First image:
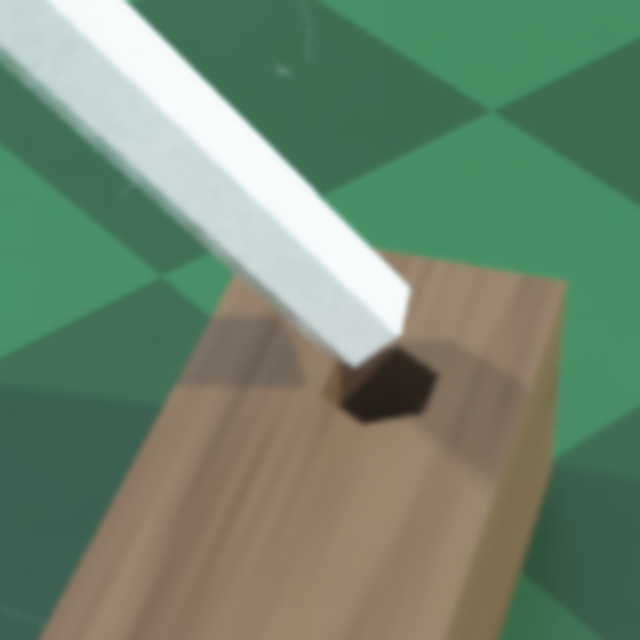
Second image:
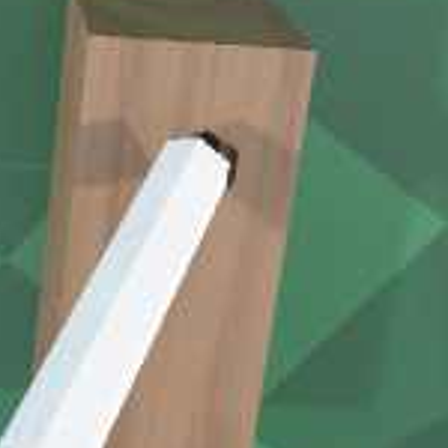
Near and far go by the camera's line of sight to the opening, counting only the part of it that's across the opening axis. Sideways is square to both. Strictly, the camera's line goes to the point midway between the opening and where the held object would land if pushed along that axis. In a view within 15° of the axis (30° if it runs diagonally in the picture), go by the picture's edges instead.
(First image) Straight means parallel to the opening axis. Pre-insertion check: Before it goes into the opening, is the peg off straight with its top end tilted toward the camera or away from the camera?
Its top end is tilted 12° toward the camera.

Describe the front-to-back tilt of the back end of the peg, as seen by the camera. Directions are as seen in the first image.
Leaning toward the camera

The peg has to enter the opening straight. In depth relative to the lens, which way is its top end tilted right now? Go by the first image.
Toward the lens

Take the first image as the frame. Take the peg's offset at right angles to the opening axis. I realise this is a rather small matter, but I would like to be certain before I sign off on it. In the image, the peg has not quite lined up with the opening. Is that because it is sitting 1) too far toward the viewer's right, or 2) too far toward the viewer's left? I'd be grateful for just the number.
2

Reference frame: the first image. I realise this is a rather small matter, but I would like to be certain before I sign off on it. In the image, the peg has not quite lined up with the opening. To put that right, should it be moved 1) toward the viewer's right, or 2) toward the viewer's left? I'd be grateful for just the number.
1

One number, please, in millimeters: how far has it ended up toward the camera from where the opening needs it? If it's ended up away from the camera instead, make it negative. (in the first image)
-3 mm

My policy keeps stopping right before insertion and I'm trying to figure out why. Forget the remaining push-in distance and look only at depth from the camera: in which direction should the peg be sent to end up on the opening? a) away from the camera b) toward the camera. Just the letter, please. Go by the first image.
b

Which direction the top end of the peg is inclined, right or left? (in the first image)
It is inclined to the left.

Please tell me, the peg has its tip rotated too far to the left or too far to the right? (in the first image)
Too far to the right.

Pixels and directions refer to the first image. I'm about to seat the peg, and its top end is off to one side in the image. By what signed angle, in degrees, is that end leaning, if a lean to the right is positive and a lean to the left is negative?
-33°
